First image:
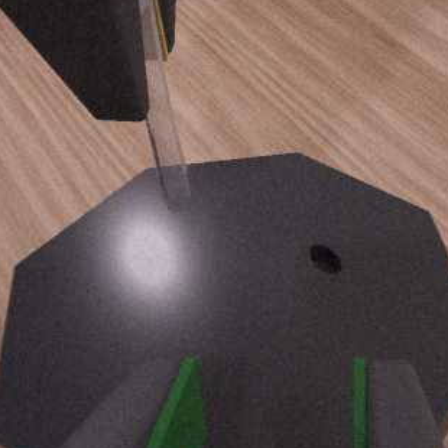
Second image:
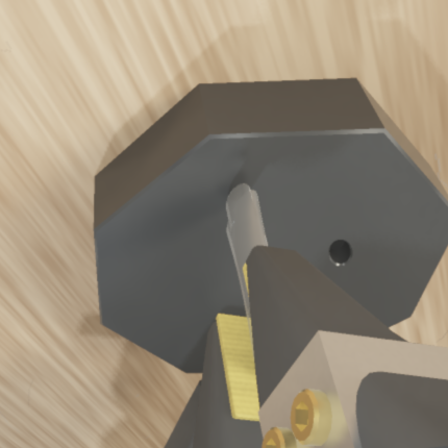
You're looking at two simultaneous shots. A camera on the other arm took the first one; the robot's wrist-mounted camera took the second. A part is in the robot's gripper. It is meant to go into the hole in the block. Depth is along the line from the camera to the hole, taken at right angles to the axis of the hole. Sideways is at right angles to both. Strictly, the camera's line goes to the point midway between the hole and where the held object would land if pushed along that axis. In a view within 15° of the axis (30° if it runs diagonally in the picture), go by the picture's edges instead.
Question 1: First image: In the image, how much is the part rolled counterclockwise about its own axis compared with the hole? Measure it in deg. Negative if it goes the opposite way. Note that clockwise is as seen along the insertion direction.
-36.3
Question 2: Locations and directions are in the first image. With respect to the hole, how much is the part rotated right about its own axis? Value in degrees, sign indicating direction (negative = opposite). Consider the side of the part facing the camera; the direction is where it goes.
-36.3
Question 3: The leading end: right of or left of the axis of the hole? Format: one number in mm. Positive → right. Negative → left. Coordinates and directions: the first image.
-29
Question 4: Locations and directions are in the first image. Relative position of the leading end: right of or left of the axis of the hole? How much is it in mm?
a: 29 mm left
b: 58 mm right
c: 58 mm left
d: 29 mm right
a
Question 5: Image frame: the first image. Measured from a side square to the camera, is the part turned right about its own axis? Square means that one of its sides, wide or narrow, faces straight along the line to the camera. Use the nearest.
no
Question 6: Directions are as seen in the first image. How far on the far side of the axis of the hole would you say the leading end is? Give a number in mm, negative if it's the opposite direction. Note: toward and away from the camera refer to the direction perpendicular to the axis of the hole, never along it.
19
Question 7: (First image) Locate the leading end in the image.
(178,199)
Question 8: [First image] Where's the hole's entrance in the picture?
(325,258)
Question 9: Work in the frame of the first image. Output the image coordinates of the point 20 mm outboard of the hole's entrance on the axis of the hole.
(327,184)
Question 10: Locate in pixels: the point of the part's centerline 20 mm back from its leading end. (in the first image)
(160,121)
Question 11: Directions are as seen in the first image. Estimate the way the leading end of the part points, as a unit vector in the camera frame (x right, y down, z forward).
[-0.06, 0.64, 0.76]
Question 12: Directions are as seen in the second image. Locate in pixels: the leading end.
(237,198)
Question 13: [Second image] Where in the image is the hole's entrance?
(340,252)
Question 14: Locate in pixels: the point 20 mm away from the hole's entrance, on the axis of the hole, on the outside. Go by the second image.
(364,316)
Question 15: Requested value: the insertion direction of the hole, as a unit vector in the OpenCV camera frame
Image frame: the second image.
[0.00, -0.73, 0.68]
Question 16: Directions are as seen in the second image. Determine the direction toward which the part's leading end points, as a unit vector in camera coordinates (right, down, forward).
[0.00, -0.73, 0.68]
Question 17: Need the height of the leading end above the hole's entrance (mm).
2
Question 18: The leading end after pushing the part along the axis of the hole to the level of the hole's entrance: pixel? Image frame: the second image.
(236,191)
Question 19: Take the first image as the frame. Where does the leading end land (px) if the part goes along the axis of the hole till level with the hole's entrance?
(180,206)
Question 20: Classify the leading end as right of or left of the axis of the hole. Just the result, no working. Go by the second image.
left
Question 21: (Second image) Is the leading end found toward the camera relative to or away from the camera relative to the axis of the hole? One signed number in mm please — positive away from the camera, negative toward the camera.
-29
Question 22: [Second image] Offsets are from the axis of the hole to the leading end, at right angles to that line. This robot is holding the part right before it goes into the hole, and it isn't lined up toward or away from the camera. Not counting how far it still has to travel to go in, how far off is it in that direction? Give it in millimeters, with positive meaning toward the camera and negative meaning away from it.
+29 mm
